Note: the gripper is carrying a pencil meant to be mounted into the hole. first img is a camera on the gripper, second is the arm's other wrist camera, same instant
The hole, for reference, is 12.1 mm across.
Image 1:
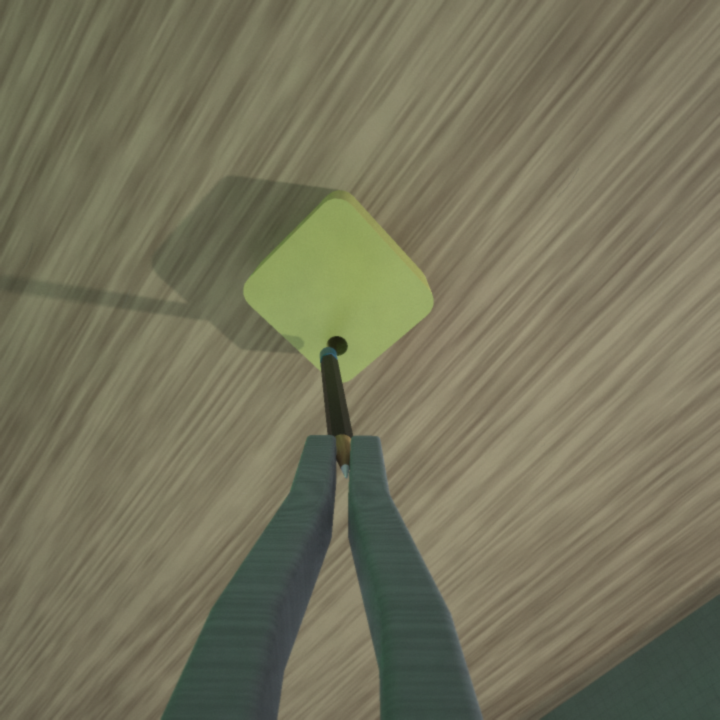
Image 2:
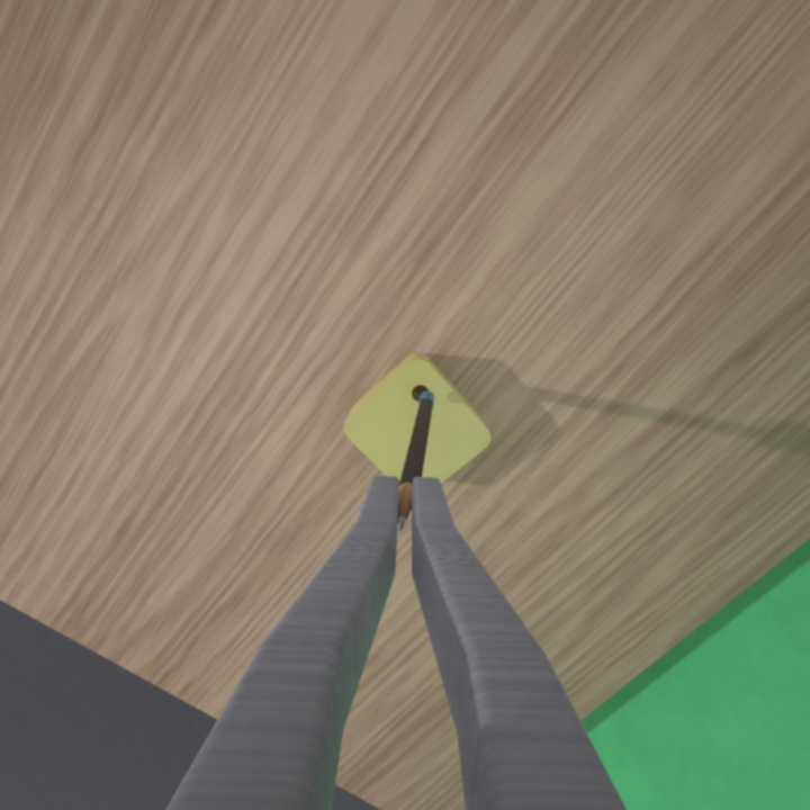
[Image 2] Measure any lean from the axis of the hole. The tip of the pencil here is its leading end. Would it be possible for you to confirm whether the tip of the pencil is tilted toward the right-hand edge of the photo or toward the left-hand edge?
It is tilted toward the right-hand edge.
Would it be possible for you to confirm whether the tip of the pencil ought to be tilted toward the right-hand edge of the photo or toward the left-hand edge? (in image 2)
It ought to be tilted toward the left-hand edge.
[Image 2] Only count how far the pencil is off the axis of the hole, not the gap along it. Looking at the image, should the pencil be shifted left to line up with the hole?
Yes
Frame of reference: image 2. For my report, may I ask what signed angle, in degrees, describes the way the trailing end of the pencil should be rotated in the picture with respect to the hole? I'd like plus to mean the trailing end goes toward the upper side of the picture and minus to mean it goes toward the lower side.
+6°
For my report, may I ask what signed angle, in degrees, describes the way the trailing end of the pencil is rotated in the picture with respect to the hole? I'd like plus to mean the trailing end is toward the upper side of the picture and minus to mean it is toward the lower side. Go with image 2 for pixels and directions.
-6°
